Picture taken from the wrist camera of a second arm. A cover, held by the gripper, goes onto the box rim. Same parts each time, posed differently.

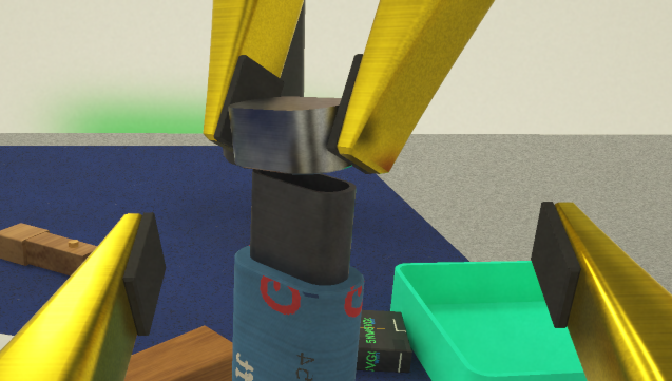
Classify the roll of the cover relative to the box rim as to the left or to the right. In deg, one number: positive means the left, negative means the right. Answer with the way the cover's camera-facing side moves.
6
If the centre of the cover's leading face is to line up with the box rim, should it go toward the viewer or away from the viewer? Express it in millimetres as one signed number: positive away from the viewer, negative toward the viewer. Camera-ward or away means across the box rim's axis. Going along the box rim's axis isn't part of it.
1.6
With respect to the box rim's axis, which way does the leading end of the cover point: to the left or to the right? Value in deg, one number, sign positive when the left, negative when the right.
-9
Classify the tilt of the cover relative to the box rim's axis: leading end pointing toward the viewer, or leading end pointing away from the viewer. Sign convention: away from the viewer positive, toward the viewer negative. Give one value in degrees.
-4
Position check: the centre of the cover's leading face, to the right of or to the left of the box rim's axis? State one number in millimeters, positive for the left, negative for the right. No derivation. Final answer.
2.2
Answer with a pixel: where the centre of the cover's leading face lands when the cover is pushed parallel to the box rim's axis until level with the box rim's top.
[292, 179]

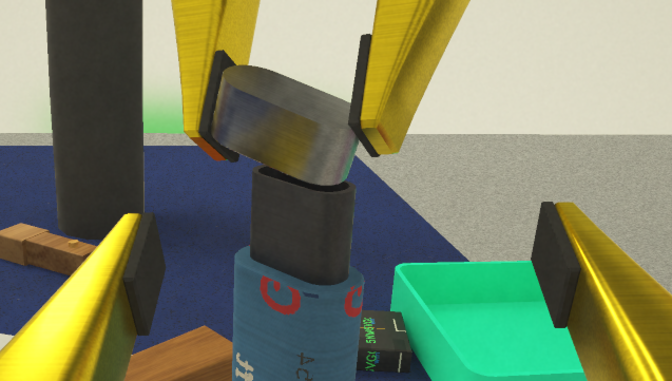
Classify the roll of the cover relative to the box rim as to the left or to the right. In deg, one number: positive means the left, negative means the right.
-21
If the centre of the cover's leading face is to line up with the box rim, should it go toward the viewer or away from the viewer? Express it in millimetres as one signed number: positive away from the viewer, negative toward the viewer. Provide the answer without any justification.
5.7
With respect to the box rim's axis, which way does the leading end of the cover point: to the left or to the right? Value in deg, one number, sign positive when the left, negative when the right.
12
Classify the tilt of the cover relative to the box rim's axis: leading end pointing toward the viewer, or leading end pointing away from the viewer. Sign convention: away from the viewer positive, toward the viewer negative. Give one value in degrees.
11
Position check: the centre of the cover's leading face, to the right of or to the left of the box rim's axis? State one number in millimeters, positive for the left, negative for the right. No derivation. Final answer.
5.5
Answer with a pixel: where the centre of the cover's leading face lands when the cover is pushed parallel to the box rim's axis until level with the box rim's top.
[277, 183]
